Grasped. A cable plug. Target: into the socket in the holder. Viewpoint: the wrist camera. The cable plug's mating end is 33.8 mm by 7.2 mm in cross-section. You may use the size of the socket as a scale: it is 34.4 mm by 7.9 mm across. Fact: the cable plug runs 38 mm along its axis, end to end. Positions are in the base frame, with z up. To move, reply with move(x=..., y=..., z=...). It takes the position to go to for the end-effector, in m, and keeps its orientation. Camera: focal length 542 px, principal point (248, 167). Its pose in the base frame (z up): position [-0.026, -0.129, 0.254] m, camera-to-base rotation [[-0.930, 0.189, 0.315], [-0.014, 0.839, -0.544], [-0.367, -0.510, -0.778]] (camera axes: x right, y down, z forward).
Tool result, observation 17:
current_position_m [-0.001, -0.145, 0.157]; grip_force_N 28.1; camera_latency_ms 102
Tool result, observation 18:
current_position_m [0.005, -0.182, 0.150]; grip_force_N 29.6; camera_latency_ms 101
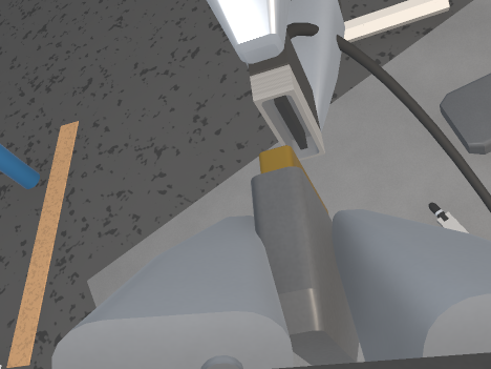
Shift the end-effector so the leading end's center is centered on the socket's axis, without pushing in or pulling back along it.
move(x=0.006, y=-0.184, z=0.137)
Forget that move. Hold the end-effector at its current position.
move(x=0.005, y=-0.182, z=0.150)
